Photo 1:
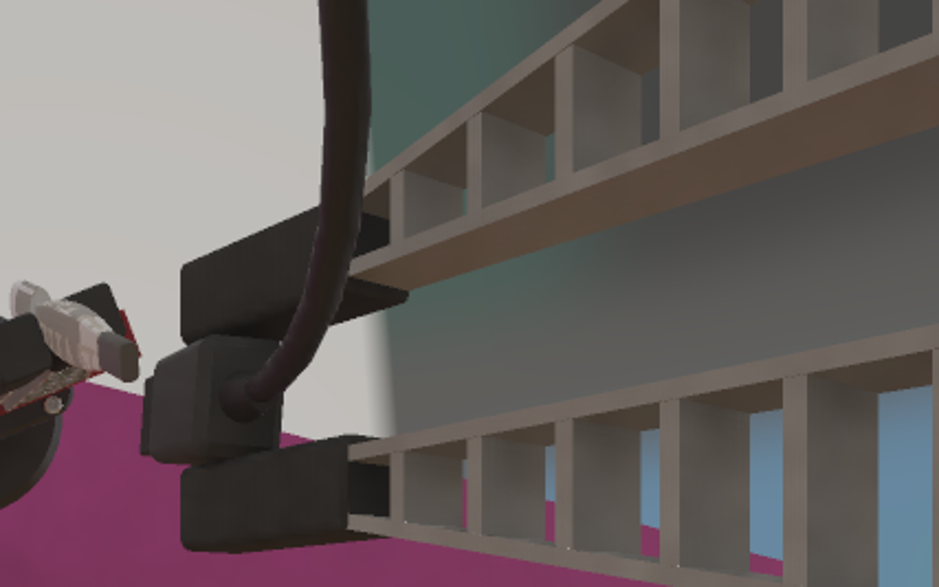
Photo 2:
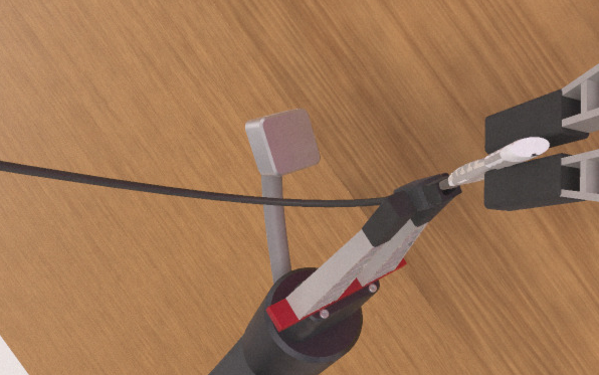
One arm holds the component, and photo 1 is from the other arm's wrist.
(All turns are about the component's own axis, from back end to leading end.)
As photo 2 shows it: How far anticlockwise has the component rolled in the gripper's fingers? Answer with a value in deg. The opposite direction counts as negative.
12
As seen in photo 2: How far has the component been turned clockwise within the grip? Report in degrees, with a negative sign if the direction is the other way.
-12
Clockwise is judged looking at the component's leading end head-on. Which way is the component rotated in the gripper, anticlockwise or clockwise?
clockwise
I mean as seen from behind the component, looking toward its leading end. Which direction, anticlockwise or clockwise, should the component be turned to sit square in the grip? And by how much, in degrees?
12° clockwise
